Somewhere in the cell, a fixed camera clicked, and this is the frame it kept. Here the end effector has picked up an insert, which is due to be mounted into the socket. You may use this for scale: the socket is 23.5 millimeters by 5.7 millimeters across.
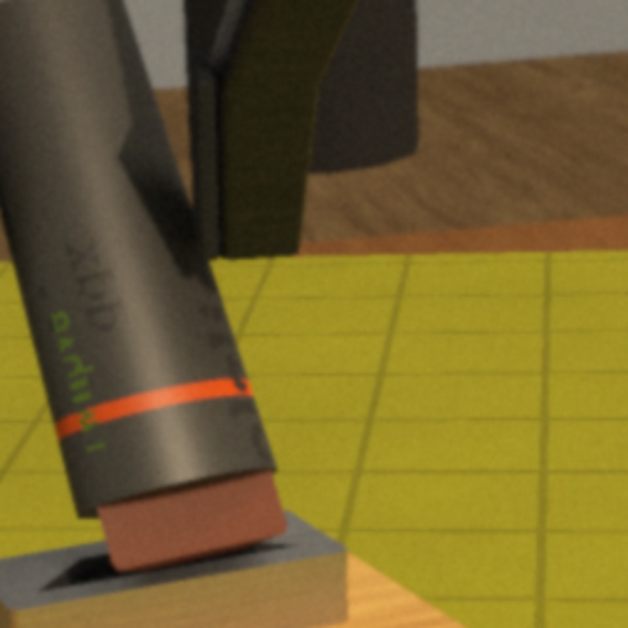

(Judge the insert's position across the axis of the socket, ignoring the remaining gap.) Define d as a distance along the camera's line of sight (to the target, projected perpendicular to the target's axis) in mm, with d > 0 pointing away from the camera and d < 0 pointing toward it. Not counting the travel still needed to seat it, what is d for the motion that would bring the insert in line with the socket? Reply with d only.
3

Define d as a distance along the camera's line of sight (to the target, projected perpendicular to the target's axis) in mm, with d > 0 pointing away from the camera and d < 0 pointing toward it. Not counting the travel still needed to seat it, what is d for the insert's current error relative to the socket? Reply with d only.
-3

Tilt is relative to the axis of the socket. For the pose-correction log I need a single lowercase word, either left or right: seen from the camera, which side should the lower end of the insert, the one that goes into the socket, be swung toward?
left

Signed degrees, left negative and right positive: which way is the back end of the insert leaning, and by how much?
-13°

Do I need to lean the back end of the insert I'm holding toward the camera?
Yes.

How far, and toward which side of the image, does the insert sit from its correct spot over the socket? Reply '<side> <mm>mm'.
right 4mm

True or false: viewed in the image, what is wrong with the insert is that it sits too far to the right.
True
